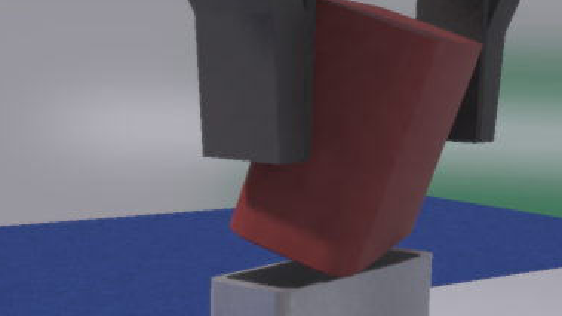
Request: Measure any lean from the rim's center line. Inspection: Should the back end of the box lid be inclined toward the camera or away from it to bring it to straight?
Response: The back end should be inclined 5.6° away from the camera.
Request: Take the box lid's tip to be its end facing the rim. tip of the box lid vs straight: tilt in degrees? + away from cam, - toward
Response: +5.6°
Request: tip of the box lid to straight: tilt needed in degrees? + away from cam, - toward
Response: -5.6°
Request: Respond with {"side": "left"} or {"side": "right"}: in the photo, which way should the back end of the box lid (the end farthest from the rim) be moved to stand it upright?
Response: {"side": "left"}
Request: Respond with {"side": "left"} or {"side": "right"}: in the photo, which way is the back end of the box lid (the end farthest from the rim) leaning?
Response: {"side": "right"}
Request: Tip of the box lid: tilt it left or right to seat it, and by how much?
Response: Right by 17.3°
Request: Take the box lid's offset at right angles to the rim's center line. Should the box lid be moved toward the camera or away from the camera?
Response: toward the camera
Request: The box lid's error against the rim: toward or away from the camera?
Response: Away
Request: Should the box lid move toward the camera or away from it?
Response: toward
